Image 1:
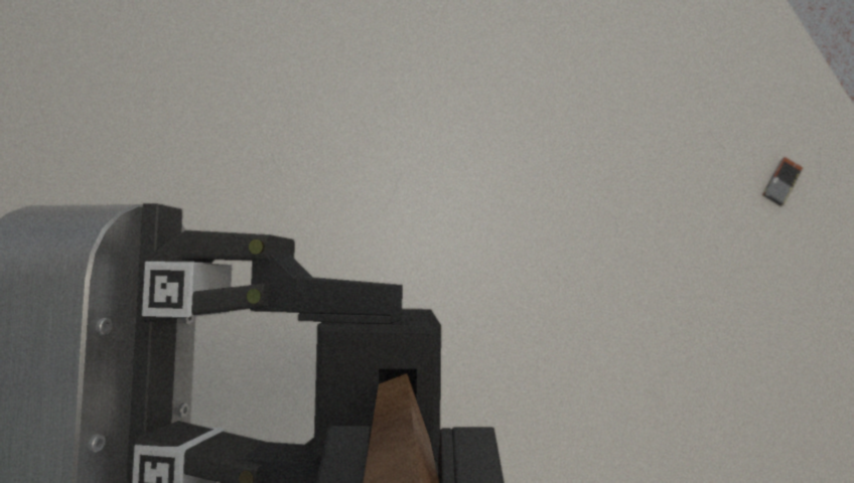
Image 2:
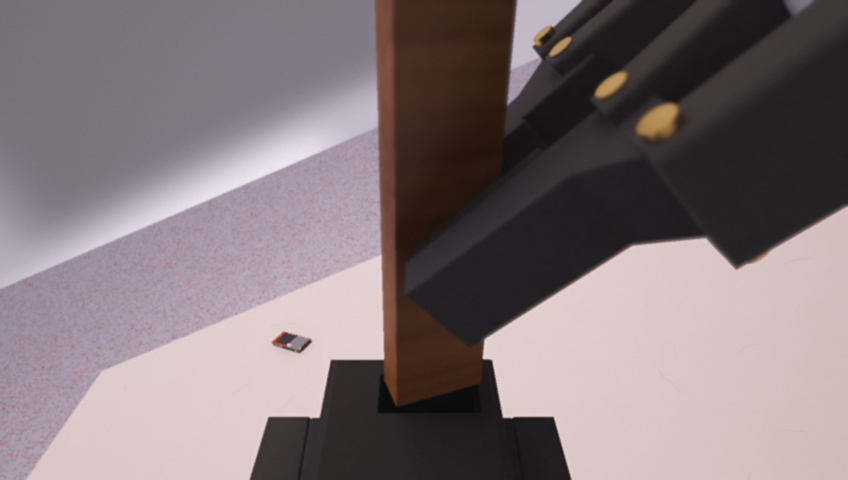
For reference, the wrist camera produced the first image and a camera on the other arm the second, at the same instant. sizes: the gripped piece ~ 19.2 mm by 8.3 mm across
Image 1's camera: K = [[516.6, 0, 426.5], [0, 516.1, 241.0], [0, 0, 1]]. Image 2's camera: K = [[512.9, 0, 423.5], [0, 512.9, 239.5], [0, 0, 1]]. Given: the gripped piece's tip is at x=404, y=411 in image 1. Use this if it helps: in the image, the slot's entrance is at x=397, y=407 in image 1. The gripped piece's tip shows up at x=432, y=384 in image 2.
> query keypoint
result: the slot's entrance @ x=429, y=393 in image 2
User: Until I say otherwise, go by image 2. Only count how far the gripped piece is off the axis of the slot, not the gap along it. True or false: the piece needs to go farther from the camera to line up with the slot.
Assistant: False
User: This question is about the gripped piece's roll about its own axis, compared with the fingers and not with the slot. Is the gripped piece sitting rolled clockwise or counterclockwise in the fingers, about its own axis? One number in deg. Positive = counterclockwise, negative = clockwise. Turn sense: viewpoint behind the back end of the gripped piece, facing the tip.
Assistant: 20
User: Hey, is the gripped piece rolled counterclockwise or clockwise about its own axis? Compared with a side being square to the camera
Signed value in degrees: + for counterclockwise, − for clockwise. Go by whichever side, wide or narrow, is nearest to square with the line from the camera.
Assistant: 24
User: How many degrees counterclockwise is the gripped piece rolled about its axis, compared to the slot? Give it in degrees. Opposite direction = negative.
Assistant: 20
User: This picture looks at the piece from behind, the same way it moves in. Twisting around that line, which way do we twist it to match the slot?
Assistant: Clockwise.
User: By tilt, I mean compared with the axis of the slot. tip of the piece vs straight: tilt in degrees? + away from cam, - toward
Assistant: -2°
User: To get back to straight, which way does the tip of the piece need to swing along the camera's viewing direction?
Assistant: Away from the camera
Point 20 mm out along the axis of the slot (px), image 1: x=394, y=427
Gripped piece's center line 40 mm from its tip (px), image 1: x=407, y=461
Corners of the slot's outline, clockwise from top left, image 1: x=378, y=368, x=417, y=368, x=415, y=447, x=377, y=447
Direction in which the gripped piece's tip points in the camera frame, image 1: [-0.06, 0.07, 1.00]
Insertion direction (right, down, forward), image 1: [-0.03, 0.08, 1.00]
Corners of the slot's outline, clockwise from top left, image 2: x=379, y=374, x=476, y=374, x=482, y=412, x=377, y=413
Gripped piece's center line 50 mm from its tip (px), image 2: x=439, y=168
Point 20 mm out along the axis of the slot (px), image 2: x=431, y=320
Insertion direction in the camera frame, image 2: [-0.02, 0.86, 0.51]
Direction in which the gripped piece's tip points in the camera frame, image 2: [-0.02, 0.88, 0.48]
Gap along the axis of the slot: 0.6 mm
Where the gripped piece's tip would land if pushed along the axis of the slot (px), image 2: x=432, y=386
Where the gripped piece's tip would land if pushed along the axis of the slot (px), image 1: x=404, y=410
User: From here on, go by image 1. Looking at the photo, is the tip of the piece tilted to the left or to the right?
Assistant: To the left.
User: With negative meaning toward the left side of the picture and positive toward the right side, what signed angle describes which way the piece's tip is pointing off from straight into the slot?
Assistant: -2°
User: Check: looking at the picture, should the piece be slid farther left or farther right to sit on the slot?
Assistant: Farther left
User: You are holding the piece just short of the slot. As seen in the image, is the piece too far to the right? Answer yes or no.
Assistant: Yes
